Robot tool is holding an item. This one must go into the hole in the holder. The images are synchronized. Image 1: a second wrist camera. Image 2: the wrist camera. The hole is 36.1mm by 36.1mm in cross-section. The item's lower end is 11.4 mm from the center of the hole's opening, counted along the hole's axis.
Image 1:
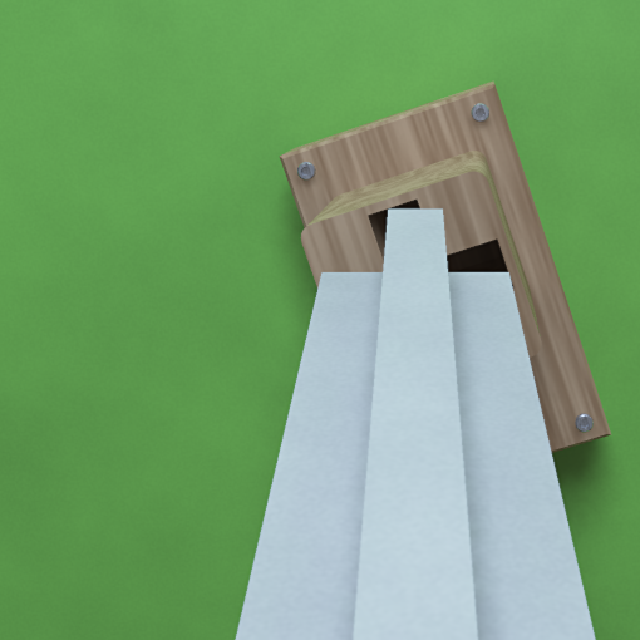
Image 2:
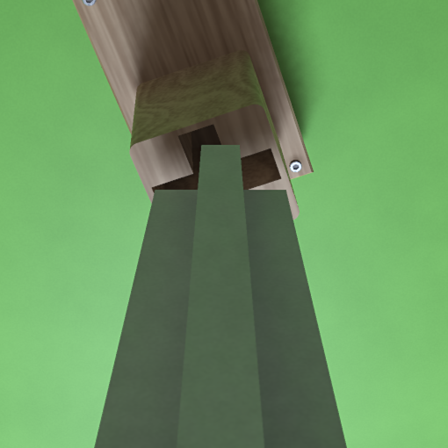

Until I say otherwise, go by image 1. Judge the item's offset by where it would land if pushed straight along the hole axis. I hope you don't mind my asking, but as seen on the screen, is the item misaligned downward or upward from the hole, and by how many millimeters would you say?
Upward, 1.2 mm

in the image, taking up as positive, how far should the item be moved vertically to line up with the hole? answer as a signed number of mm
-1.2 mm

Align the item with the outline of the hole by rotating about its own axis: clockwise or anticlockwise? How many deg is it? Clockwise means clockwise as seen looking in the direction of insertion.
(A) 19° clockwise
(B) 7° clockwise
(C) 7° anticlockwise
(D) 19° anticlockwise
D

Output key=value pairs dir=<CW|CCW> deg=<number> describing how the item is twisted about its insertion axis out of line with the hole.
dir=CW deg=19

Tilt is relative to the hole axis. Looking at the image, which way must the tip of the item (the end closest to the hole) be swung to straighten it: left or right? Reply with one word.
right

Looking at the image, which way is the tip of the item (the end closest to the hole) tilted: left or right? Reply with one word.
left

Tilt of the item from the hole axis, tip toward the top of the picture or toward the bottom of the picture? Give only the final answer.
up

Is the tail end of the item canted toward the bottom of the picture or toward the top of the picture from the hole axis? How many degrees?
down, 9°

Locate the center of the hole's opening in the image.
(421, 290)

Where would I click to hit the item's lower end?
(415, 297)

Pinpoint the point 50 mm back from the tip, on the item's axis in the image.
(415, 426)

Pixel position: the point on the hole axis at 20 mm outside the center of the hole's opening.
(415, 314)

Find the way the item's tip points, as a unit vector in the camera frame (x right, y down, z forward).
[0.00, -0.26, 0.97]

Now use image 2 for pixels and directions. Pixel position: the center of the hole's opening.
(216, 183)

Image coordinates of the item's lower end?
(220, 207)

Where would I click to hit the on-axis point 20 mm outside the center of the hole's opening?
(220, 220)

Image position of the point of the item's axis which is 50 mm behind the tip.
(220, 297)

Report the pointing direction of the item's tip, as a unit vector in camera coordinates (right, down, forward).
[0.00, -0.26, 0.97]

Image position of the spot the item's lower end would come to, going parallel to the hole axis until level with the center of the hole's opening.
(218, 186)

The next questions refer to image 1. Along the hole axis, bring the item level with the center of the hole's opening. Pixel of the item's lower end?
(418, 284)
